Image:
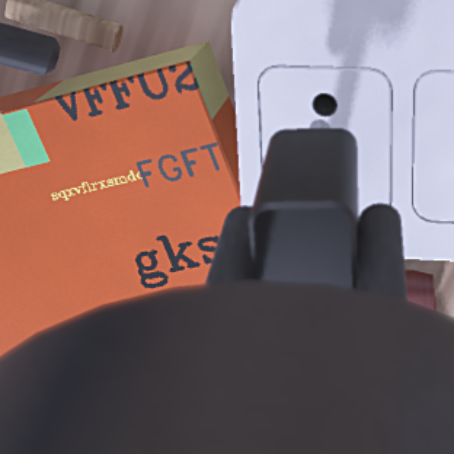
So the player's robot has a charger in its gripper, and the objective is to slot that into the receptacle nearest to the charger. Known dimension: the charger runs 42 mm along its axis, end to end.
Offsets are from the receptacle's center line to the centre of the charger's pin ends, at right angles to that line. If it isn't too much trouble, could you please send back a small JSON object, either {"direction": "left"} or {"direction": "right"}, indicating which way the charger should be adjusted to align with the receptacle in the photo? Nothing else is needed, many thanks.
{"direction": "left"}
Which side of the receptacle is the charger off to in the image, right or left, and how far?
Right, 0.7 mm
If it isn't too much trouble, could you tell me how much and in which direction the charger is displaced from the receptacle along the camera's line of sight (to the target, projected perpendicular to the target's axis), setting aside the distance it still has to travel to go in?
1.8 mm away from the camera
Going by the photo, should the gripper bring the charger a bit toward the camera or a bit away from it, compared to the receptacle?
A bit toward the camera, 1.8 mm.
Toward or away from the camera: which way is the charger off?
Away from the camera
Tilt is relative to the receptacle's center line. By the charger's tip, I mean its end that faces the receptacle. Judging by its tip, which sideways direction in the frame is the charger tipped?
Left
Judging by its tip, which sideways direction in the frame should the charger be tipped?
Right
